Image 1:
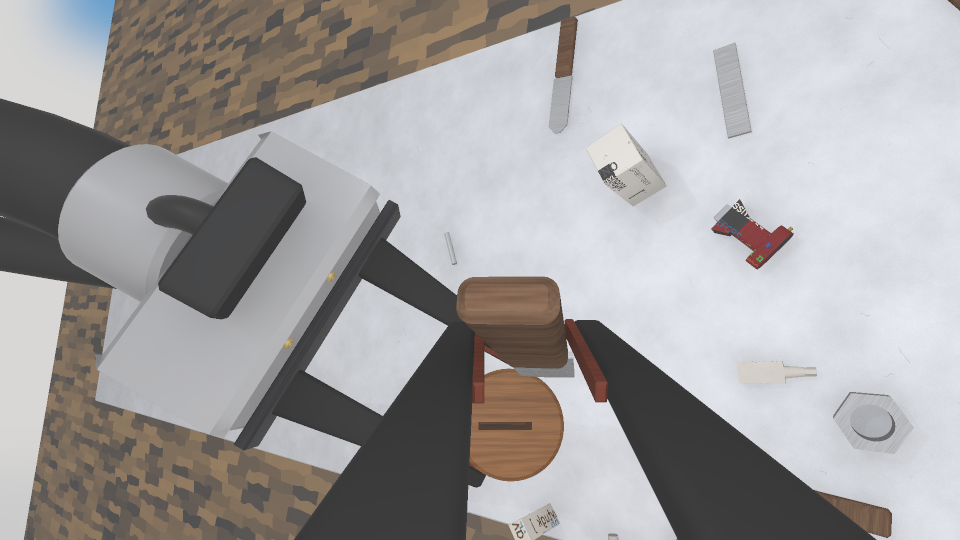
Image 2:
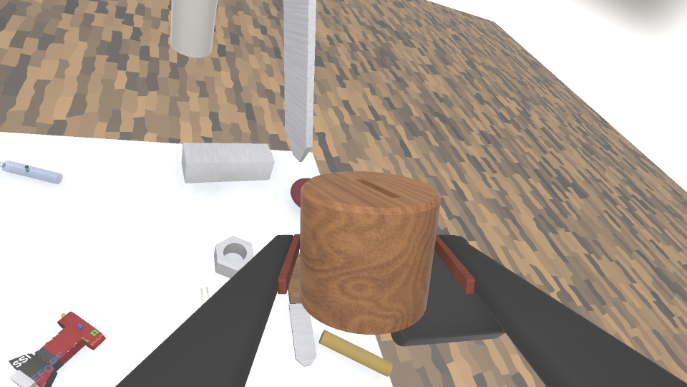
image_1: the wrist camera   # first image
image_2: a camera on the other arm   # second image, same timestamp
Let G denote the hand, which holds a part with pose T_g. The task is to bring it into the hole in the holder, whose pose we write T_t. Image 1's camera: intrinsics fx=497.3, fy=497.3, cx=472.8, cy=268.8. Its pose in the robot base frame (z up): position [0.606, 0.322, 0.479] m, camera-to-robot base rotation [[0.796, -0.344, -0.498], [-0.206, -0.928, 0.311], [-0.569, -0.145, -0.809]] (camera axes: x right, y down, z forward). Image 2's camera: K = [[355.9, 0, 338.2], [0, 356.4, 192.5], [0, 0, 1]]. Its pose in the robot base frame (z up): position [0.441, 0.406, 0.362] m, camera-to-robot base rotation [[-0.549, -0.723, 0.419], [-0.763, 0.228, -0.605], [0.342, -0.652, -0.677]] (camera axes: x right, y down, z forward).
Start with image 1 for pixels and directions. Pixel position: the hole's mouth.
[505, 426]
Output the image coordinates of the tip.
[548, 376]
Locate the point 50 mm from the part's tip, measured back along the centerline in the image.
[540, 360]
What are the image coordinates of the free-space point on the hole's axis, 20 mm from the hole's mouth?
[507, 429]
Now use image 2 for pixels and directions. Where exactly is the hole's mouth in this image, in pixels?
[375, 187]
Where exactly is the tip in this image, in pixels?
[297, 158]
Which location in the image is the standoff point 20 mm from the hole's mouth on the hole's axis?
[380, 128]
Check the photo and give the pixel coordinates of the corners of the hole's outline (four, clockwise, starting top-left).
[354, 179], [362, 178], [400, 196], [392, 198]
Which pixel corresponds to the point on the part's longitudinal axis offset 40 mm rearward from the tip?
[298, 32]
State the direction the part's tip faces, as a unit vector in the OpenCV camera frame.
[-0.06, 0.88, 0.47]
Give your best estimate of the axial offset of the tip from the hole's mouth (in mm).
7.6 mm
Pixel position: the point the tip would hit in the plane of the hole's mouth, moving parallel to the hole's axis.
[297, 179]
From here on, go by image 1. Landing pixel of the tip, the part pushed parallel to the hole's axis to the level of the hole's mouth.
[546, 376]
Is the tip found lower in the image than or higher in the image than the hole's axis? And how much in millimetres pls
Higher, 21.0 mm
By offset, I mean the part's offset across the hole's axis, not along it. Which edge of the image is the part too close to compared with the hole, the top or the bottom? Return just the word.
top
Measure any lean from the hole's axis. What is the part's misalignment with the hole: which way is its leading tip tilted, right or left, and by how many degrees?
Right, 10 degrees
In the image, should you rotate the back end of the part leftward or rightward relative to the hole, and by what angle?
Rightward, 10°
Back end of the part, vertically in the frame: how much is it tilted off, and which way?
4°, up
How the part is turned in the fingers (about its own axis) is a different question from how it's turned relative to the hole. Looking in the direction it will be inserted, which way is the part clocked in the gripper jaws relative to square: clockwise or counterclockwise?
Clockwise
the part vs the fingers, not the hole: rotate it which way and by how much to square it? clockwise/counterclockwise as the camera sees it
counterclockwise, 3°
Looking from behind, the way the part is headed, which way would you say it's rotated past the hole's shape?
Clockwise.
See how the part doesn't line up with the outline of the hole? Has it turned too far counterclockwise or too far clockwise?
clockwise
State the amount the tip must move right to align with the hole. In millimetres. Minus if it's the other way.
-18.6
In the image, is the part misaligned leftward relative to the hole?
No
